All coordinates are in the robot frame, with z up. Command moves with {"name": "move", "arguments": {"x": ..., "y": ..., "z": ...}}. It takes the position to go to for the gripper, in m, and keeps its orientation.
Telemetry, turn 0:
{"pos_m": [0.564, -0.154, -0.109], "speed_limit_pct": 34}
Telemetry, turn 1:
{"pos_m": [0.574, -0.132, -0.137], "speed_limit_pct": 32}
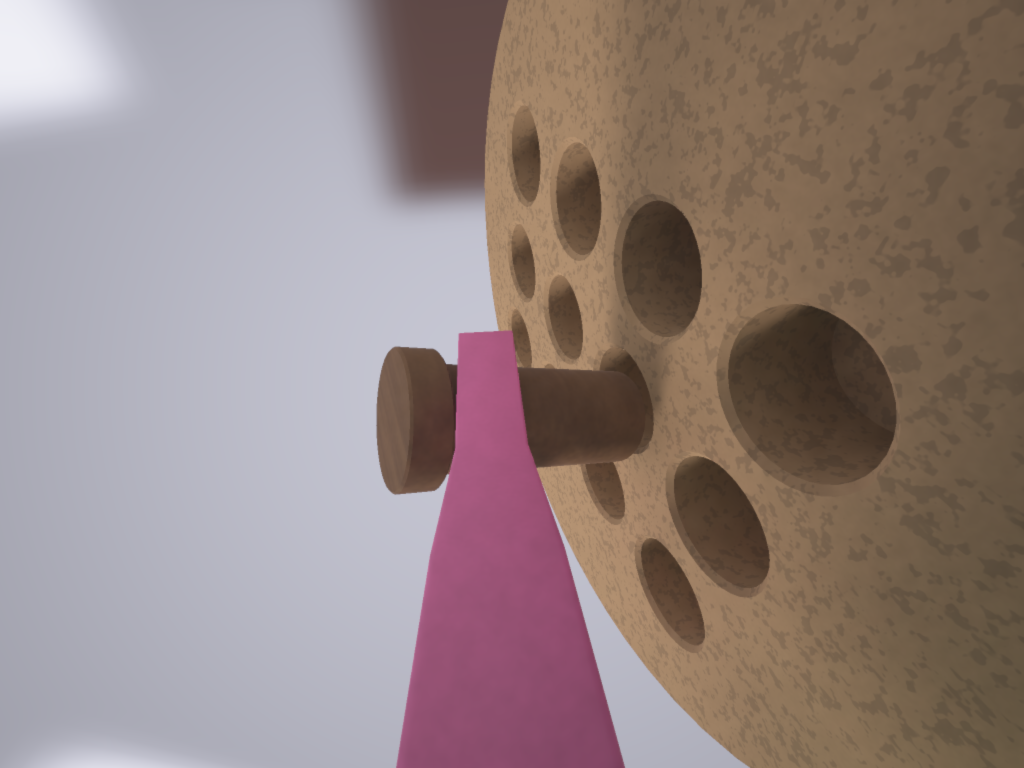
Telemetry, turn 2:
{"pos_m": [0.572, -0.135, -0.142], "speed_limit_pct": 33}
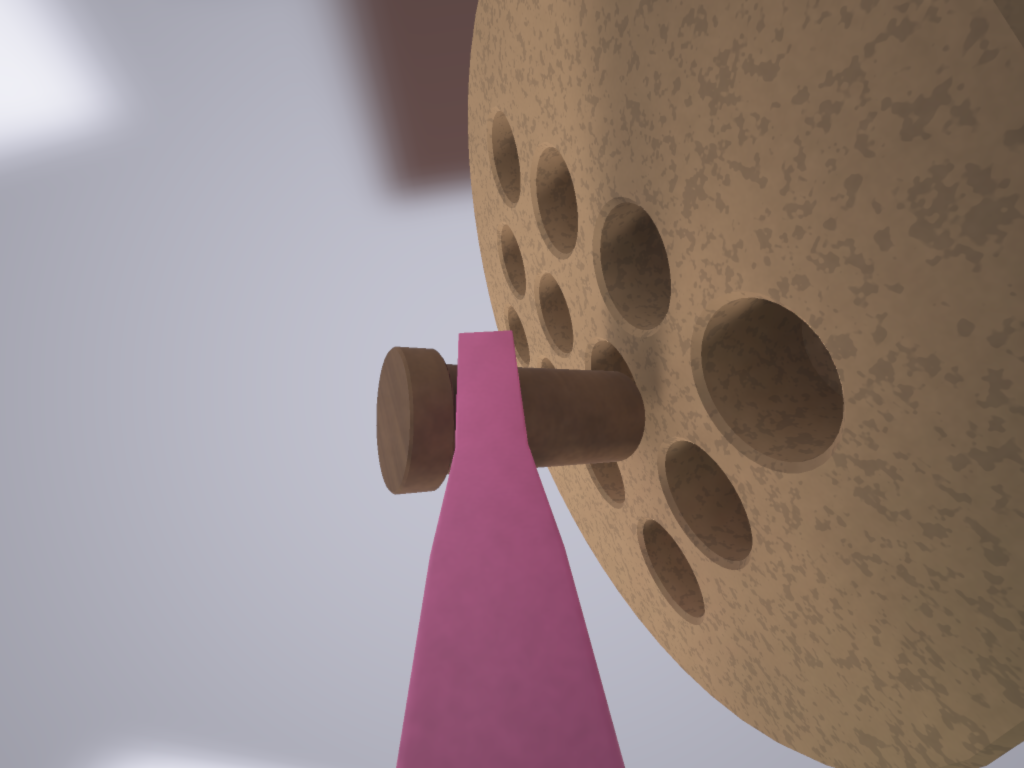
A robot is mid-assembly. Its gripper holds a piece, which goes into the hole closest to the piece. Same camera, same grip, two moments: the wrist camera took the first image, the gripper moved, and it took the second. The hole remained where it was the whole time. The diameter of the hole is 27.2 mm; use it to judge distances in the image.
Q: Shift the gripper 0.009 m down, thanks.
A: {"name": "move", "arguments": {"x": 0.572, "y": -0.135, "z": -0.151}}
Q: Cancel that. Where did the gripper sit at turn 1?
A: [0.574, -0.132, -0.137]
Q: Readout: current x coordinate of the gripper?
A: 0.572
